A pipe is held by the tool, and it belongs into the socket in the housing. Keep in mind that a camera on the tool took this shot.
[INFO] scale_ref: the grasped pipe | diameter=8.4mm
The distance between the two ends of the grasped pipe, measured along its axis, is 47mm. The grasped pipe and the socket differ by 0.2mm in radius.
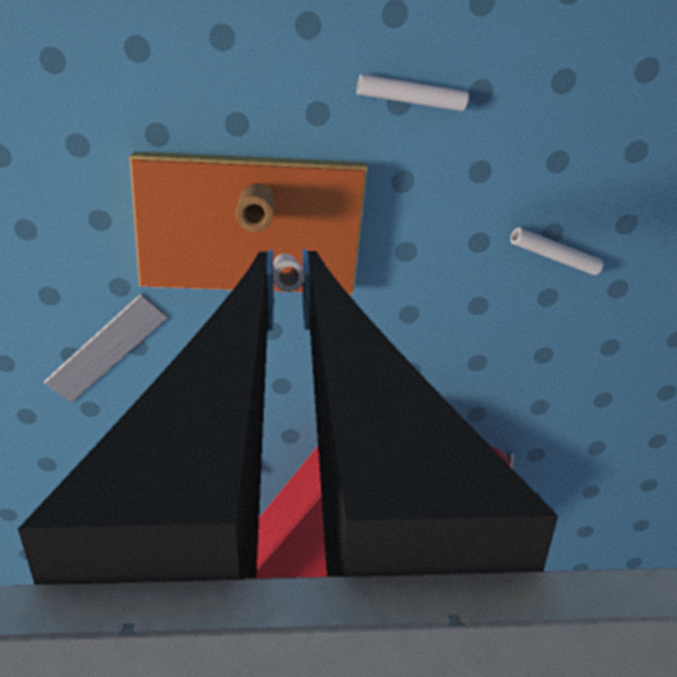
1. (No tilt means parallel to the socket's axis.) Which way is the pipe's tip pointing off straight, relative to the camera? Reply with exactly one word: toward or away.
away

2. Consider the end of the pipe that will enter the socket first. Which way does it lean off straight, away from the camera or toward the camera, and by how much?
Away from the camera, 22°

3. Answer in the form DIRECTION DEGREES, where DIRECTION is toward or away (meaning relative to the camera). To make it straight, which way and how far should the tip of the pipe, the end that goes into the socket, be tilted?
toward 22

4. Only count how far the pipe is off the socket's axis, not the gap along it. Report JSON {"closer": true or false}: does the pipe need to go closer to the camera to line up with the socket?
{"closer": true}

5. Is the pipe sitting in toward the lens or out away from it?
out

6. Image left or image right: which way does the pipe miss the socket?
Image right

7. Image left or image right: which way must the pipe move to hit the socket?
Image left
